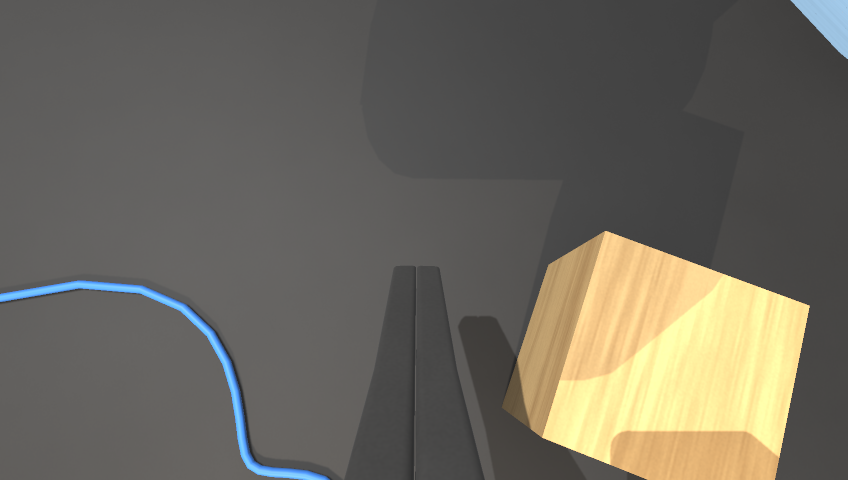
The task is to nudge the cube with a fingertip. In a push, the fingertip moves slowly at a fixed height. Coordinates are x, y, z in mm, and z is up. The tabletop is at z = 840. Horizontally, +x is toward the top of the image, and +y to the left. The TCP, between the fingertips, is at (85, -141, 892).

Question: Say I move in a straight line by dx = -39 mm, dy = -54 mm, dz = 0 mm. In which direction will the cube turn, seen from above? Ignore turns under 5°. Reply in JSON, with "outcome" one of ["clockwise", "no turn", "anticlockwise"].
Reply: {"outcome": "anticlockwise"}
